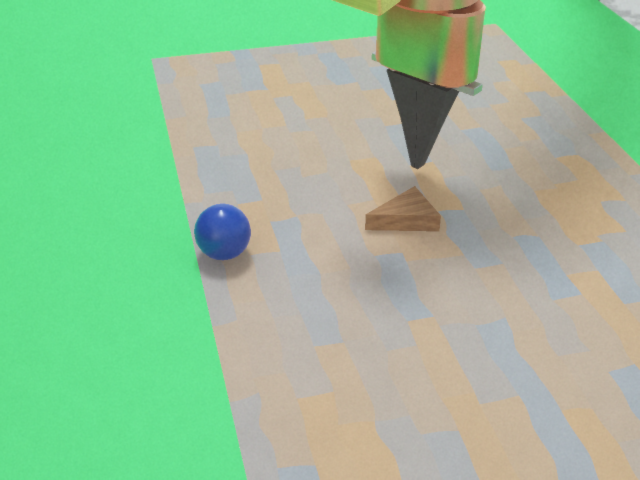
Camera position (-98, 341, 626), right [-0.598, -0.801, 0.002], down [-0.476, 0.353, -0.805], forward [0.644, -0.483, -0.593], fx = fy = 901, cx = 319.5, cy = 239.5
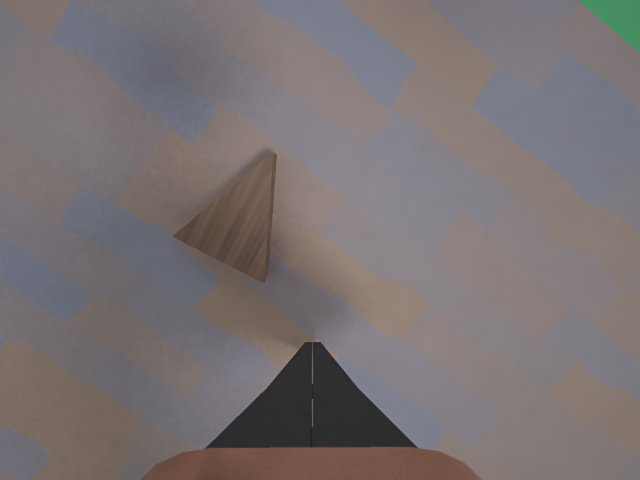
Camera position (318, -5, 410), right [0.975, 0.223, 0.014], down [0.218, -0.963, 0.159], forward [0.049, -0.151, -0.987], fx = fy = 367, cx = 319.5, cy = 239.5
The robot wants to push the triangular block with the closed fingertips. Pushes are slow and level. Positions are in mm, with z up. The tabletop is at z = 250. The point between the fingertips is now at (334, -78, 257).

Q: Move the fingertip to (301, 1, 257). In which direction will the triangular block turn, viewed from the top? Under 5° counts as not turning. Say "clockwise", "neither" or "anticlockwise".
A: anticlockwise

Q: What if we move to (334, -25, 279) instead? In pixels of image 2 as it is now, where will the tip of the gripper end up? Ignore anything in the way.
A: (344, 245)

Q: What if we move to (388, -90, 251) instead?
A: (418, 391)

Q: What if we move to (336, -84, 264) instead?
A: (313, 371)
